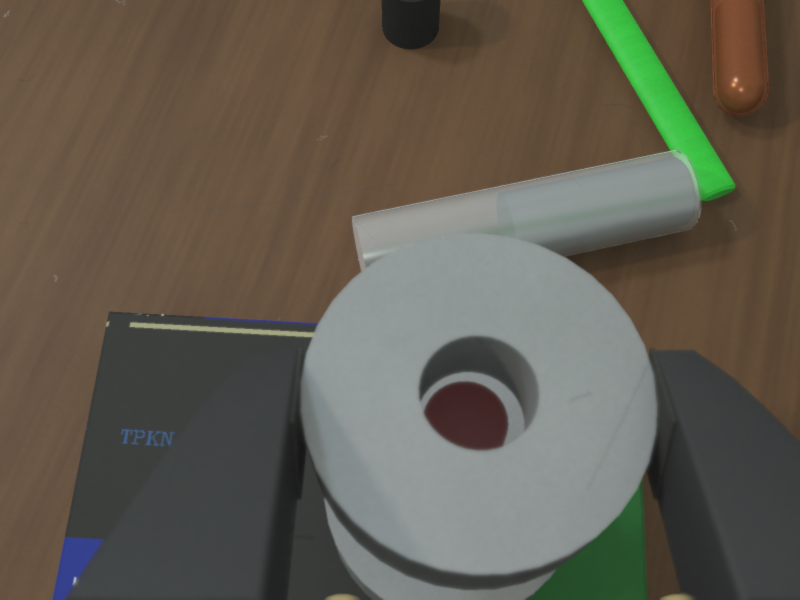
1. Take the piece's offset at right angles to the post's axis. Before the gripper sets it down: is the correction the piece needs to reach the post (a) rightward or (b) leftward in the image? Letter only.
b
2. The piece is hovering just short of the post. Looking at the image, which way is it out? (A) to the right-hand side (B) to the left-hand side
A
